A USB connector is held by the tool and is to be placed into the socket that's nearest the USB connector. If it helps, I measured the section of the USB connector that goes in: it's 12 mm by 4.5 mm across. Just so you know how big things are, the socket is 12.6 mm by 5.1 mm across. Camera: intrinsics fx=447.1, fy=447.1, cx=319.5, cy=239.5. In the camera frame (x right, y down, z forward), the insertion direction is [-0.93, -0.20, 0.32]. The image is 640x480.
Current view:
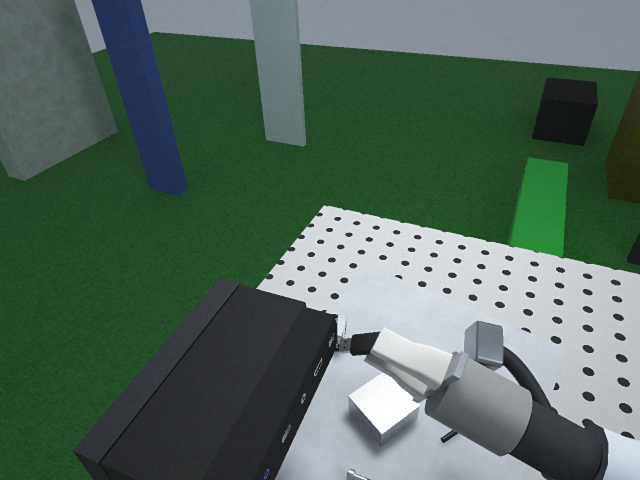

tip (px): (340, 346)
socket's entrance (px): (331, 340)
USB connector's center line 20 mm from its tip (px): (360, 344)
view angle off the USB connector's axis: 60°
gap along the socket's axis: 8.4 mm
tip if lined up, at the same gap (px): (340, 342)
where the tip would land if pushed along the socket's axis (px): (331, 343)

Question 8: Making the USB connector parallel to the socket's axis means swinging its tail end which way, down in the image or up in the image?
down

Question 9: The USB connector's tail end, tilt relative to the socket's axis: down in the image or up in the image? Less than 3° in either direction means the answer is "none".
up

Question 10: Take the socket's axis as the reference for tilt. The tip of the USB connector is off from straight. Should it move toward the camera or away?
toward

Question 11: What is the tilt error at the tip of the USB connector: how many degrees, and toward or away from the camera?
19° away from the camera

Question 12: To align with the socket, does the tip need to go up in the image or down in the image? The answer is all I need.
up

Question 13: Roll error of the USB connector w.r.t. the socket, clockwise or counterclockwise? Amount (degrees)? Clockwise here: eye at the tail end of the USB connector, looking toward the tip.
Can't tell exactly from this view: somewhere between 13° counterclockwise and 47° counterclockwise. I'd look again from closer, or from another side.

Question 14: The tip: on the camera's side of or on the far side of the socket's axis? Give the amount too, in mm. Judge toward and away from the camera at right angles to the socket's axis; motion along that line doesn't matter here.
Unclear from this view: probably between 7.0 mm to the camera's side and 8.0 mm to the far side. I'd look again from closer, or from another side.
